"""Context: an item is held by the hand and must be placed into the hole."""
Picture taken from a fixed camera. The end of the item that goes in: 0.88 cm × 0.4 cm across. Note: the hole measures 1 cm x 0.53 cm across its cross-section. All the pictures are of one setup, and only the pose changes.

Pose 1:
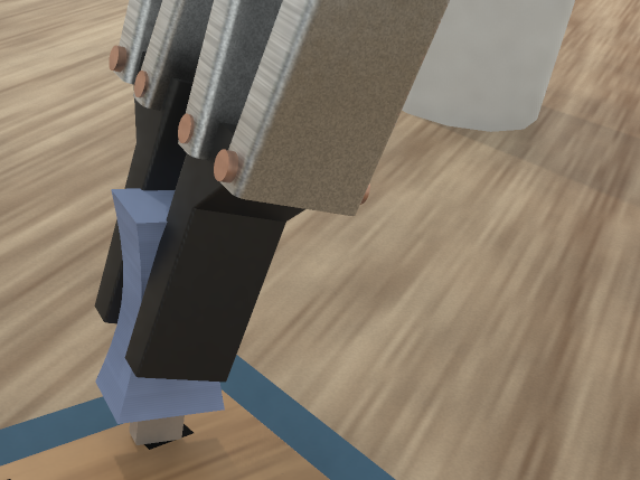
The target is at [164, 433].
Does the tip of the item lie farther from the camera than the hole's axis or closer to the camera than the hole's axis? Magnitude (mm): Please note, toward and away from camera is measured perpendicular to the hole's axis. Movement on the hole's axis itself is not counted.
closer, 1.4 mm
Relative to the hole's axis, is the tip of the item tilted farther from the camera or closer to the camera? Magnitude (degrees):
closer, 2°
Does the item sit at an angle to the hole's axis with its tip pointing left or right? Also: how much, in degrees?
0°
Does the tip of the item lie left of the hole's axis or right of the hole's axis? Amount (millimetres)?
left, 1.6 mm
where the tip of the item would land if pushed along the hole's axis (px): [155, 437]

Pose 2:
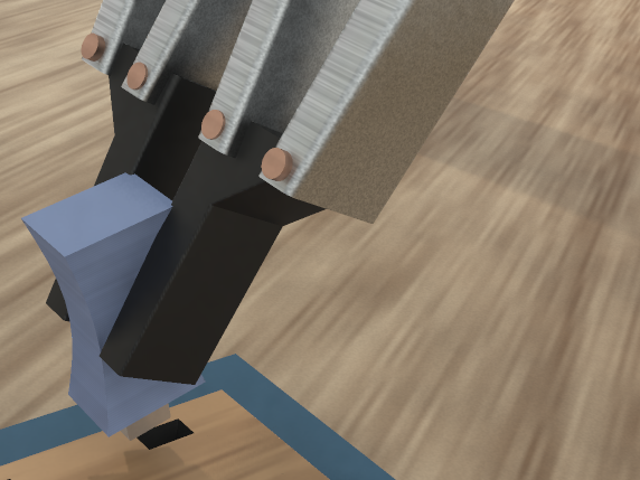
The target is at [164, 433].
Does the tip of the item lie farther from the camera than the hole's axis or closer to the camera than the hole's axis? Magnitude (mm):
closer, 2.5 mm
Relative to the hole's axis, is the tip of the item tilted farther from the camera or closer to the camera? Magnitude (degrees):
farther, 9°
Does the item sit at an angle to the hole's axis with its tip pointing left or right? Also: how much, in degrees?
right, 12°
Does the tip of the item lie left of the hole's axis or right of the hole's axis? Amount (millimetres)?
left, 3.7 mm
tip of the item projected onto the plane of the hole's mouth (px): [143, 440]

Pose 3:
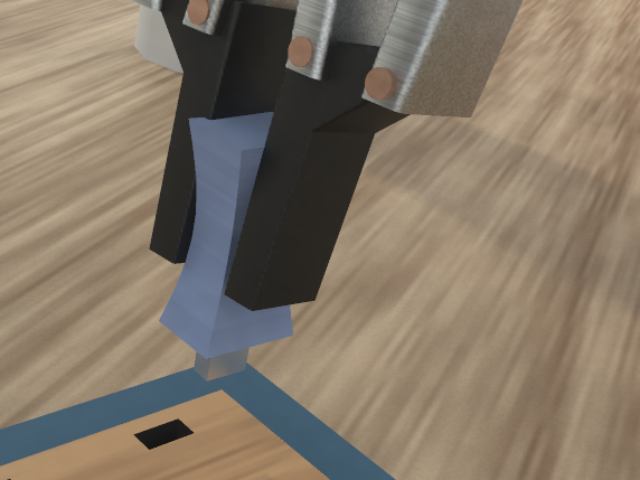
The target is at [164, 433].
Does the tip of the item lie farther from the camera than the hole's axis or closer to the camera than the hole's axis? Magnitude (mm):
farther, 1.3 mm
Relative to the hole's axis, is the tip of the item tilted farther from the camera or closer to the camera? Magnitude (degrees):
closer, 2°
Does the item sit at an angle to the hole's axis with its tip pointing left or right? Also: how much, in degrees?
left, 2°
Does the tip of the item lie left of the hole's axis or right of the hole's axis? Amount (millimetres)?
right, 8.6 mm
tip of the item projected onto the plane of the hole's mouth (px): [211, 434]

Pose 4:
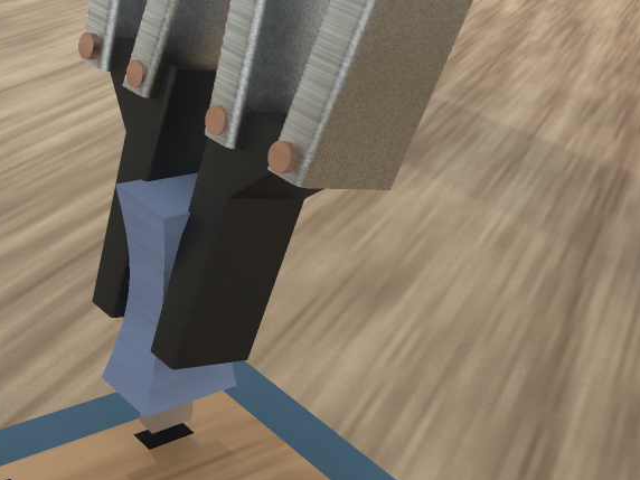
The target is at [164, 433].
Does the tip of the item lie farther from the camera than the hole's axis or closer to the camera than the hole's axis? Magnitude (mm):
0.0 mm
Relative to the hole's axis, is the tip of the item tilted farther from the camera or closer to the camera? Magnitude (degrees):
0°
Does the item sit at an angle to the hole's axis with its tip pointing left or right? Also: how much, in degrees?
0°
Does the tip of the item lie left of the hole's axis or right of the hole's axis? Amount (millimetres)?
0.0 mm
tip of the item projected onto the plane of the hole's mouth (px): [164, 433]

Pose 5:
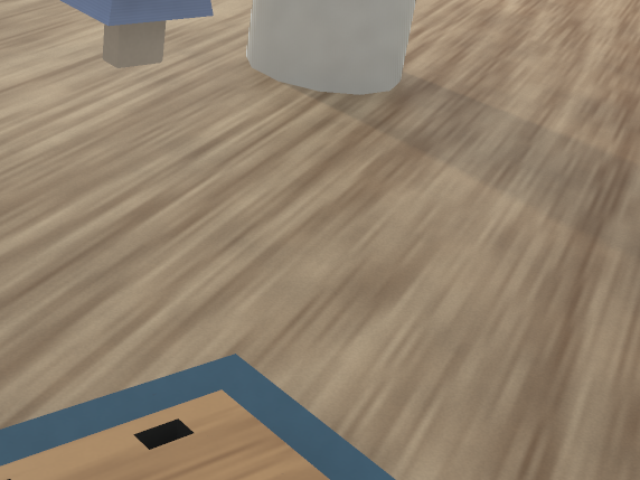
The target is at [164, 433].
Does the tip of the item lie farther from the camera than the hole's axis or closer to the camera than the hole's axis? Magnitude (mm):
farther, 6.3 mm
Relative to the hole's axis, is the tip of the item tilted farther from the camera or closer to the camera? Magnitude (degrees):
farther, 1°
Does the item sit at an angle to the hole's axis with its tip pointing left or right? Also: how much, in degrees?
0°
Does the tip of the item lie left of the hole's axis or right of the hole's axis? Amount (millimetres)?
left, 11.0 mm
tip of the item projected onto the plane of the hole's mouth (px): [106, 410]

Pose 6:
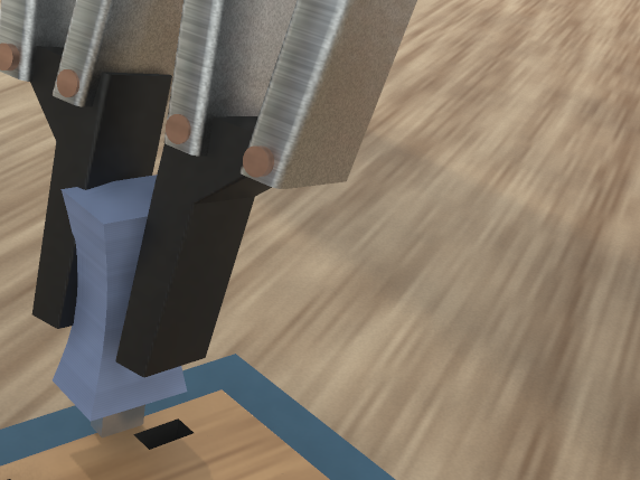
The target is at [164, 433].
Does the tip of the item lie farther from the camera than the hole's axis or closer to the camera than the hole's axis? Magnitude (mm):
farther, 1.3 mm
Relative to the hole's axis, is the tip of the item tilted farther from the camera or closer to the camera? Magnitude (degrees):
0°
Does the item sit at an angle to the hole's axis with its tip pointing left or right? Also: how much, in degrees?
0°
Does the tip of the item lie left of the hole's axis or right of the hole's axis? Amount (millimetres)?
left, 8.7 mm
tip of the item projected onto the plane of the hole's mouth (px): [117, 426]
